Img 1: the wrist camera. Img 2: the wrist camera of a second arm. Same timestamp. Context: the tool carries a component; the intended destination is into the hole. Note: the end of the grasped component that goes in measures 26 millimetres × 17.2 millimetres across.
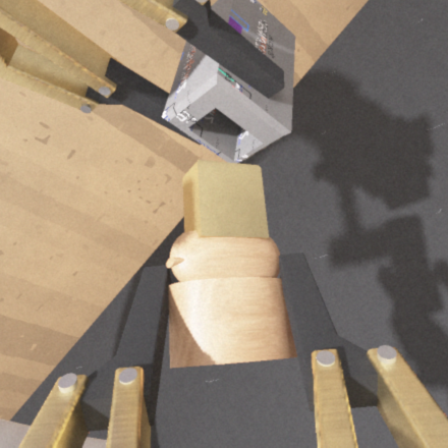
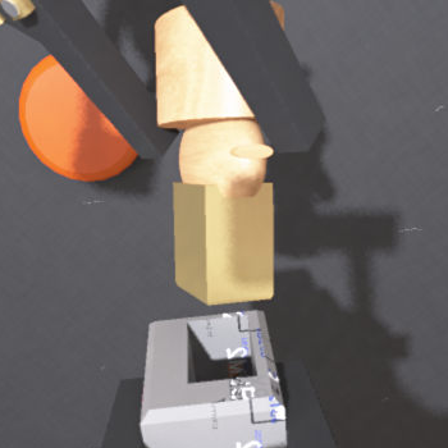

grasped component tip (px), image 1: (221, 170)
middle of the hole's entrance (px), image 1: (225, 135)
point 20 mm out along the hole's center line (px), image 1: (218, 173)
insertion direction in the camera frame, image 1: [0.13, -0.73, 0.67]
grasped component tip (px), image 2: (221, 291)
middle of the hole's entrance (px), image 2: (219, 346)
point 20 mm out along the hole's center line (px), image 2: (212, 283)
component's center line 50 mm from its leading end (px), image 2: (218, 95)
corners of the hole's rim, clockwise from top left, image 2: (187, 321), (247, 314), (257, 376), (187, 383)
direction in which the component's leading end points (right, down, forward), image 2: [0.02, 0.99, 0.11]
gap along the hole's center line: 15.7 mm
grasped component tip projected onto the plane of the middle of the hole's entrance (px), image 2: (227, 340)
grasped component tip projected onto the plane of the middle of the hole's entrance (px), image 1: (226, 141)
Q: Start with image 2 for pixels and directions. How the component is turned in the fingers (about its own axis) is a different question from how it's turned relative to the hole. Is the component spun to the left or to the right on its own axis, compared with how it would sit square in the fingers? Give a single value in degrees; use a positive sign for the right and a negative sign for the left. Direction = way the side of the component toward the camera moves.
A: -25.6
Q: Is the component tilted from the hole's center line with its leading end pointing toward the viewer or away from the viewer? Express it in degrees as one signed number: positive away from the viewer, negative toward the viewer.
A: -20.4
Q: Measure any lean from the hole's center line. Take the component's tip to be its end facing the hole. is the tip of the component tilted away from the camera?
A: no
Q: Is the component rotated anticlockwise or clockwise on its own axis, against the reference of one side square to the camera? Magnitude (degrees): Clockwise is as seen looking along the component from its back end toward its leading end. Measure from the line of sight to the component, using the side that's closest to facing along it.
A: anticlockwise, 20.9°
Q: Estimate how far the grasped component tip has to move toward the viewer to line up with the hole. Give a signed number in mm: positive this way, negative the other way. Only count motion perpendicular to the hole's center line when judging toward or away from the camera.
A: 2.3
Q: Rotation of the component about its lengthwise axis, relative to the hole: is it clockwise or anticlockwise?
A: anticlockwise
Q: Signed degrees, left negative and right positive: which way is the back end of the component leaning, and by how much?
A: +5.4°
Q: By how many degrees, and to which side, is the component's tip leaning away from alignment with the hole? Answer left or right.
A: 5.4 degrees, left
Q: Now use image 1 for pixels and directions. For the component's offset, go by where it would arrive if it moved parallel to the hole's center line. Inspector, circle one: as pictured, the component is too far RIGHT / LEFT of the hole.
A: Right
